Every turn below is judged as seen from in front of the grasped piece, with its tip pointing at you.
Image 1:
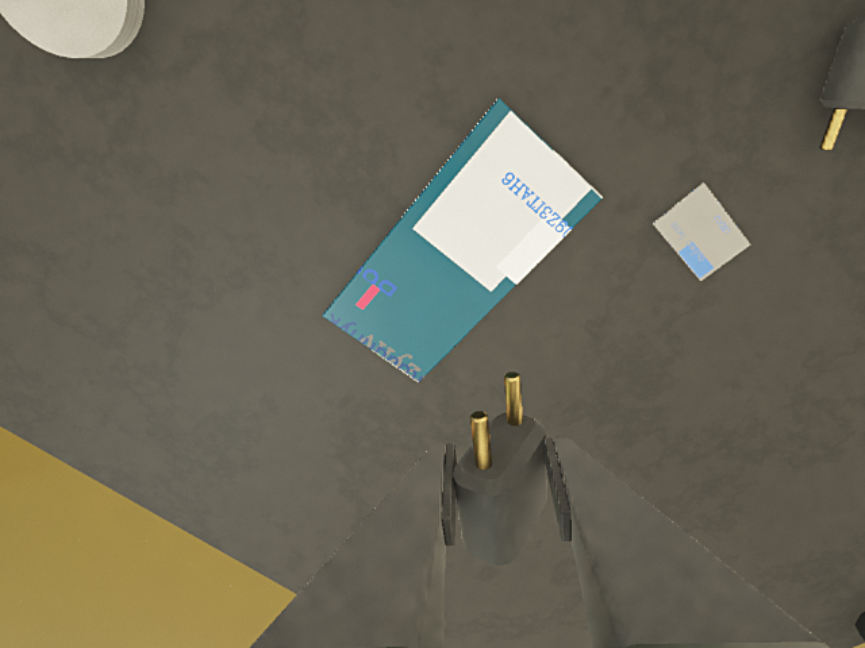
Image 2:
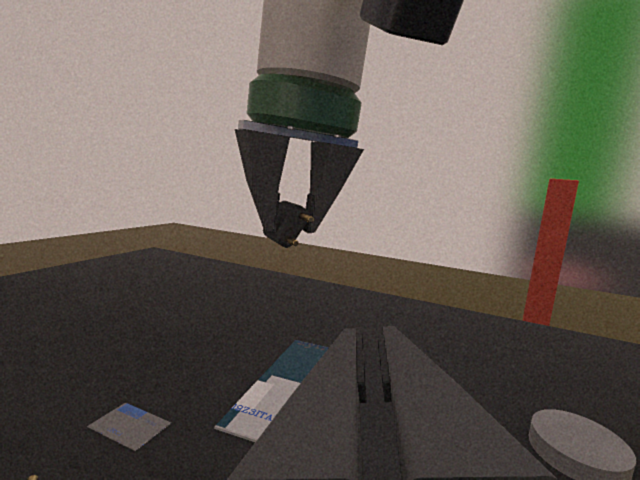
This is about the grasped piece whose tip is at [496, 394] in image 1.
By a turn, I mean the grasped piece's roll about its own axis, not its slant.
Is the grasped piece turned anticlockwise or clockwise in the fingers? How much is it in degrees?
clockwise, 29°
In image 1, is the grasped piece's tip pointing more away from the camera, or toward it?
toward
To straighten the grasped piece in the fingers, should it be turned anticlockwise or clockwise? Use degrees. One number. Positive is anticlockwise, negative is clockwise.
+29
